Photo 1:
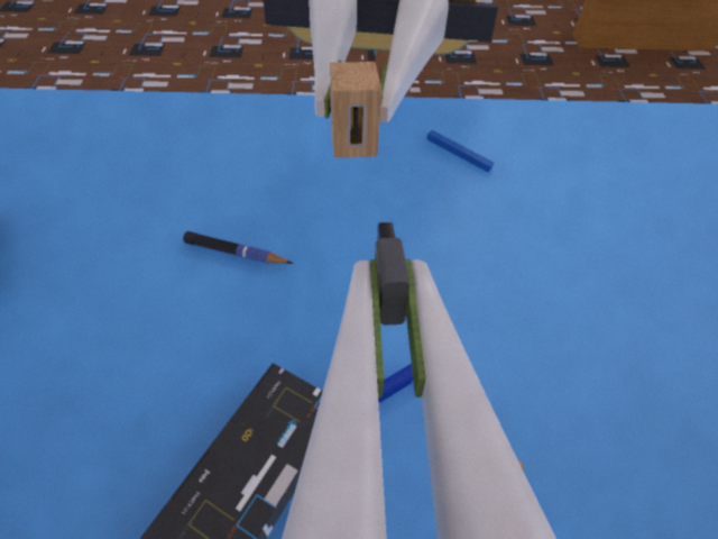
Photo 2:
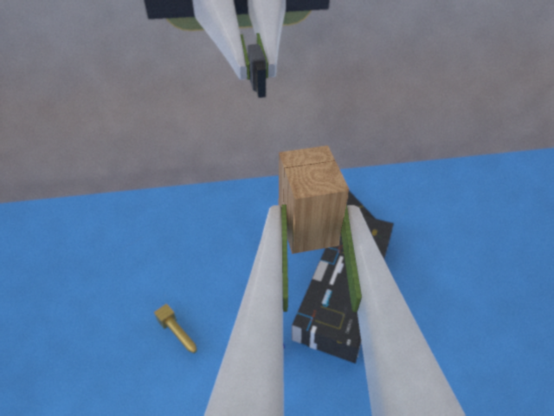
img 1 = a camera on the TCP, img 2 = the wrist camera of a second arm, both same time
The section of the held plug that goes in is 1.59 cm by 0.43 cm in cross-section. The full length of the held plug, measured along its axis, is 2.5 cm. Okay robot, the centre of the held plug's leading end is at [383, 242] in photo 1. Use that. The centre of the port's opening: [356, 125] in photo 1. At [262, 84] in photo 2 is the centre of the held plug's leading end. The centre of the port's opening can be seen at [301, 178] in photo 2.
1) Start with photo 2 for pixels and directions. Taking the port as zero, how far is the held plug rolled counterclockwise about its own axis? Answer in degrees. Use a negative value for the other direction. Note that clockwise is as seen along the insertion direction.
0
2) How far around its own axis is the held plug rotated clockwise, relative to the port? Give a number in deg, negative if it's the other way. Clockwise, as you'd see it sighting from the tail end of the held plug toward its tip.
0
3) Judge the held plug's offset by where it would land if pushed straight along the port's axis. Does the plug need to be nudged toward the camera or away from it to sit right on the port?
Away from it
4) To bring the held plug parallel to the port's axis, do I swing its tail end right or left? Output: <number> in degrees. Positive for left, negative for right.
1
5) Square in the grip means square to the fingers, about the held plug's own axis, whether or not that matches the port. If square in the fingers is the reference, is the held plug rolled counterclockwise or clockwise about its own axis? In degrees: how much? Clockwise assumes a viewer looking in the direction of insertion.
0 degrees
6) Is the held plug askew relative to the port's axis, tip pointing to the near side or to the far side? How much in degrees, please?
1 degree to the far side
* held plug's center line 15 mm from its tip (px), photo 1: [389, 277]
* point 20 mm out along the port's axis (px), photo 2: [289, 147]
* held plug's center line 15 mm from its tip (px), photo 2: [256, 69]
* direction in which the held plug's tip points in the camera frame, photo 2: [0.21, 0.74, -0.65]
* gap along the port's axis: 69.5 mm
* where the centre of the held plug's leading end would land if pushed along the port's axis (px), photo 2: [296, 175]
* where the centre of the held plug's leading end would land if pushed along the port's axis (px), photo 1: [362, 120]
